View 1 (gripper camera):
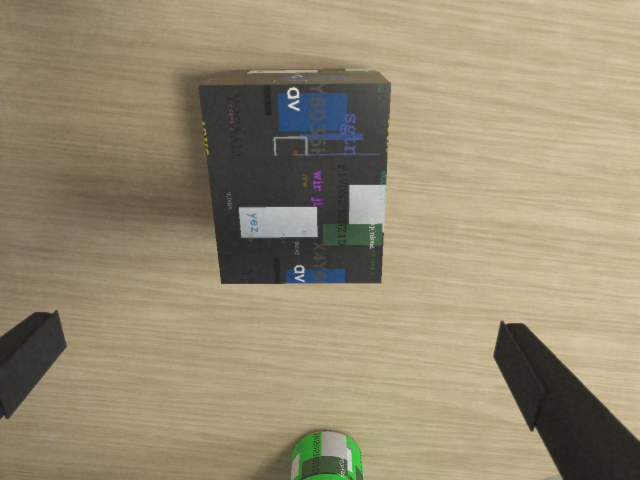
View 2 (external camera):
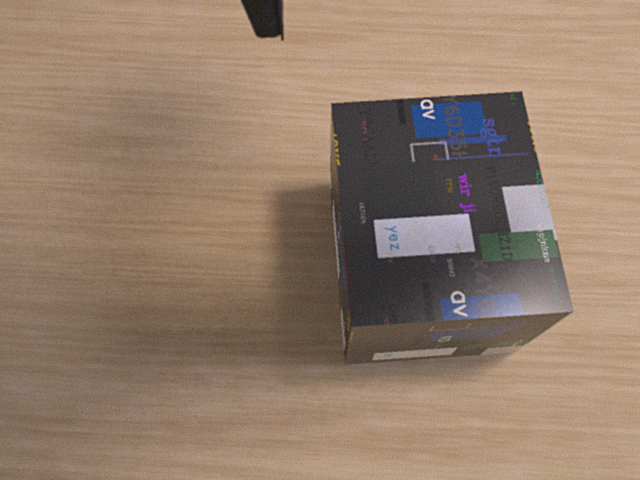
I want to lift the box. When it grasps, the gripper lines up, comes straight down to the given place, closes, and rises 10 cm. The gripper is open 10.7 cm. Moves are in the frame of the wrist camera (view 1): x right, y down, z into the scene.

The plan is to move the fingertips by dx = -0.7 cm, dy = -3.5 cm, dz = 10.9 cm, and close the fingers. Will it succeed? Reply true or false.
true

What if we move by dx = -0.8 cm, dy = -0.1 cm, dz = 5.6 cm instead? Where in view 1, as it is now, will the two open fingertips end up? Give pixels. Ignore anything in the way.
[123, 296] and [416, 303]

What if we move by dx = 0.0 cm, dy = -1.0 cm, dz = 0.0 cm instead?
[62, 289] and [496, 299]
